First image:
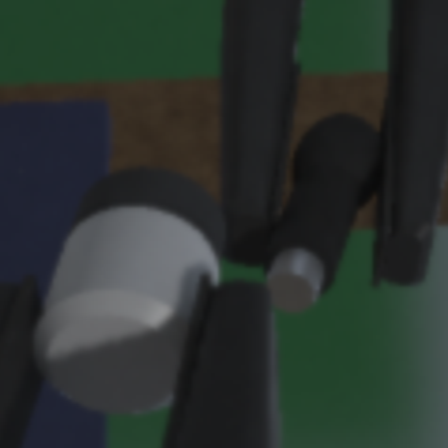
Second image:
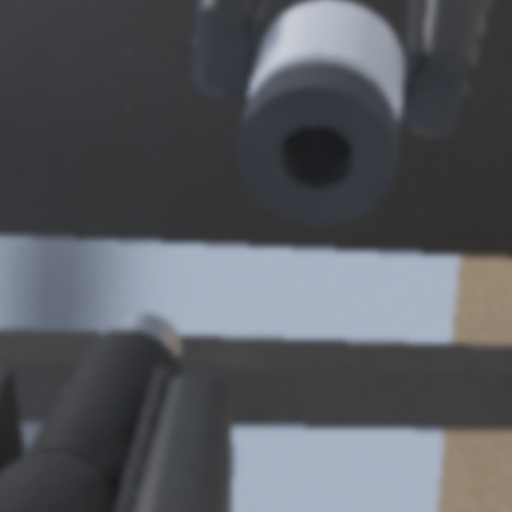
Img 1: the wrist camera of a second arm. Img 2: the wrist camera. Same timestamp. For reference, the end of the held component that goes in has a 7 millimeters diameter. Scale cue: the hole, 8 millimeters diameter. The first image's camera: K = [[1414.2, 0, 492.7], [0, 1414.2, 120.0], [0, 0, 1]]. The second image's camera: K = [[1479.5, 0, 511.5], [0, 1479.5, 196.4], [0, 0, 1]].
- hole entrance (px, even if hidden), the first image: (151, 226)
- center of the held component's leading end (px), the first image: (289, 292)
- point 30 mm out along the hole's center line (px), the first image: (187, 94)
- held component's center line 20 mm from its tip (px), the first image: (322, 208)
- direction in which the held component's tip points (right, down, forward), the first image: [-0.11, 0.51, -0.85]
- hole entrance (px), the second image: (317, 157)
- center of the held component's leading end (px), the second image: (151, 337)
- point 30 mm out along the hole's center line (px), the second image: (289, 321)
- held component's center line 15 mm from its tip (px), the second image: (101, 427)
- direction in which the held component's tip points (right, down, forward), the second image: [0.13, -0.52, 0.84]
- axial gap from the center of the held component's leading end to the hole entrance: 11 mm
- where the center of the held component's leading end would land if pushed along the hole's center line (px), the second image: (168, 278)
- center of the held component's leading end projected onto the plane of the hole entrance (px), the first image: (282, 349)
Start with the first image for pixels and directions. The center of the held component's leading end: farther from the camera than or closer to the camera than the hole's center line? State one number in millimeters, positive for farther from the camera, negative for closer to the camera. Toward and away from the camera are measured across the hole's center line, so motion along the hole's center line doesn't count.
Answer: +16
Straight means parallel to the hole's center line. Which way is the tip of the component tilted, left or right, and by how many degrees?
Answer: Left, 9 degrees
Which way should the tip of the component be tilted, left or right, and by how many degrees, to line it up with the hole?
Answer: Right, 9 degrees
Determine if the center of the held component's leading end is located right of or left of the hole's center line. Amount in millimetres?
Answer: 18 mm right
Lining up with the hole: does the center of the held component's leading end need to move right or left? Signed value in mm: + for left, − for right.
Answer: +18
